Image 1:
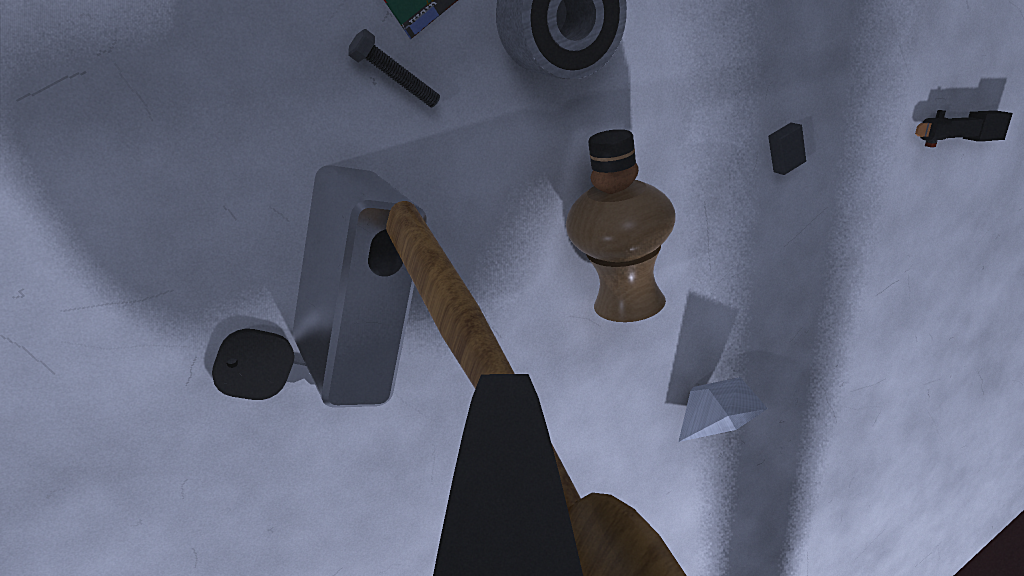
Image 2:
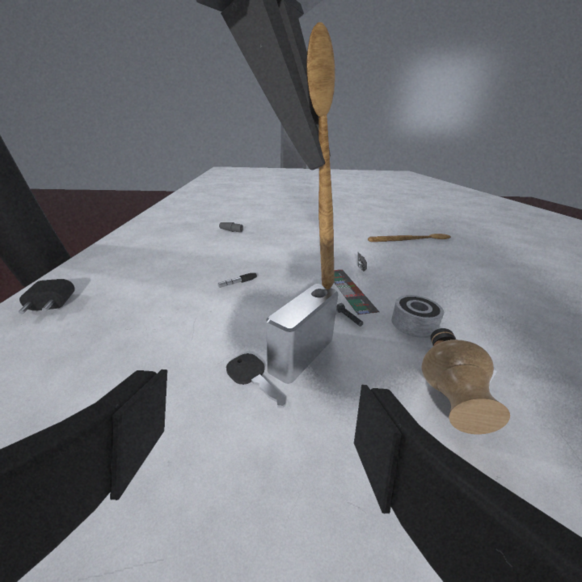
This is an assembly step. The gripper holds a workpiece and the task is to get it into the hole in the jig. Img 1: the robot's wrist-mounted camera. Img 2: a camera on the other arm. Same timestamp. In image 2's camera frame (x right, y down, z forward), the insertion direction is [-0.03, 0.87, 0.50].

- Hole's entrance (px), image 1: x=387, y=252
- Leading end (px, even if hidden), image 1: x=398, y=214
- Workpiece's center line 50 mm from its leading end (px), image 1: x=445, y=295
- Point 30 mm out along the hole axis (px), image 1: x=419, y=286
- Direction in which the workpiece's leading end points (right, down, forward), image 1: [-0.36, -0.49, 0.79]
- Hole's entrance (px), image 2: x=319, y=293
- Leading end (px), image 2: x=328, y=286
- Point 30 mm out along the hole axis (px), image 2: x=322, y=259
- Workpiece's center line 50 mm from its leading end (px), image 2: x=326, y=232
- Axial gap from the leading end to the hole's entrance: 0.8 mm
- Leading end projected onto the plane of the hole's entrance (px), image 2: x=328, y=287
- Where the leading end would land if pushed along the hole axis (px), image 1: x=397, y=214
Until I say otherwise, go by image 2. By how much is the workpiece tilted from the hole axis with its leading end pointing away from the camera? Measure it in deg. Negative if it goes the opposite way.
6
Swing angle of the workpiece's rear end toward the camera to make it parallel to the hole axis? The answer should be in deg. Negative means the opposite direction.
-6
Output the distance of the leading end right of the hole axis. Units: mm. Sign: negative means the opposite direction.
6.9
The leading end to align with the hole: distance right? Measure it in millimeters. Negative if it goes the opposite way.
-6.9
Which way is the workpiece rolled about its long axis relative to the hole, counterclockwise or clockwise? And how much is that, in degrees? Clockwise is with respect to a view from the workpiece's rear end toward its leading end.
Clockwise, 1 degree
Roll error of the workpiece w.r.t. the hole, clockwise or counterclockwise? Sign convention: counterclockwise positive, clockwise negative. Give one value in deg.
-1
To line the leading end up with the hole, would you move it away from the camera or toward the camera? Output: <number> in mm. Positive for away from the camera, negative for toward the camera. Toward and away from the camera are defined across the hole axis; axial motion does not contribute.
-10.9
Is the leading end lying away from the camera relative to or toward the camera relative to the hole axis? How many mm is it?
Away, 10.9 mm
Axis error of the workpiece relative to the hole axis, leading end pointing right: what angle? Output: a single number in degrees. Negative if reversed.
7
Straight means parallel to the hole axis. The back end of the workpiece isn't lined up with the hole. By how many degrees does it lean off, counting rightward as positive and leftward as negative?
-7°
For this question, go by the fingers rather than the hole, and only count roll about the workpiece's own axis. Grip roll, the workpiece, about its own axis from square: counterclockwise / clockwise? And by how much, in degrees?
Clockwise, 19 degrees
